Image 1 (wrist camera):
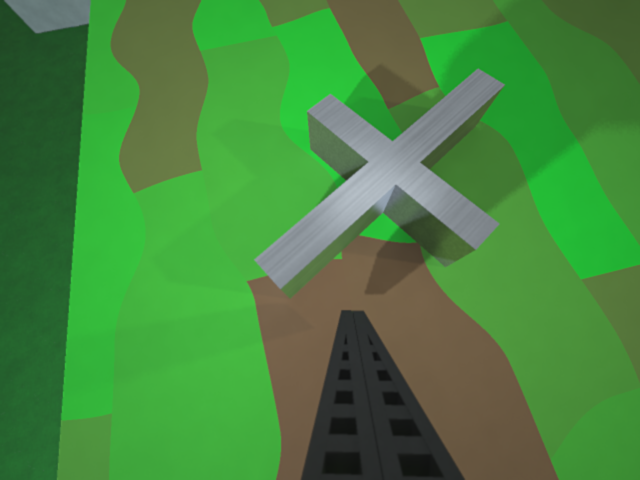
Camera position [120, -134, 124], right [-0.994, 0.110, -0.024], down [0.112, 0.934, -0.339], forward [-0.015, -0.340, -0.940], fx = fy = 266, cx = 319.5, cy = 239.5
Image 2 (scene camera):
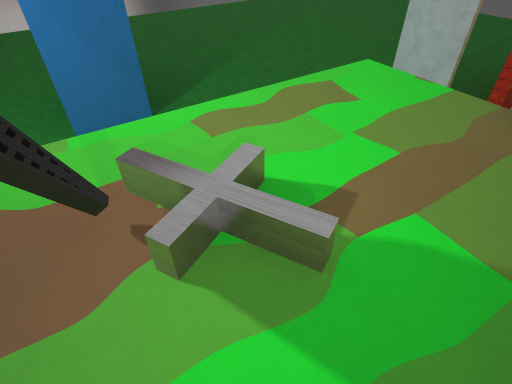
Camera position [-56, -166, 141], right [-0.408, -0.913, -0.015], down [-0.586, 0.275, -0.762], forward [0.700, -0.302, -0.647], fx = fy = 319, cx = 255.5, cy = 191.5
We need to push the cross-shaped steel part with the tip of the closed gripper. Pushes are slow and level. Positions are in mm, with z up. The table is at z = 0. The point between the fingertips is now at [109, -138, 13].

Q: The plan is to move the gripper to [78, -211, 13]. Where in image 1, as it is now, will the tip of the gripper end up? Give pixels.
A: [393, 161]

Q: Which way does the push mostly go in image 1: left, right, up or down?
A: up

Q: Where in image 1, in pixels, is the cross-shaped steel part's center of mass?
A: [387, 179]

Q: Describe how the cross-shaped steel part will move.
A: It slides along with almost no turn.
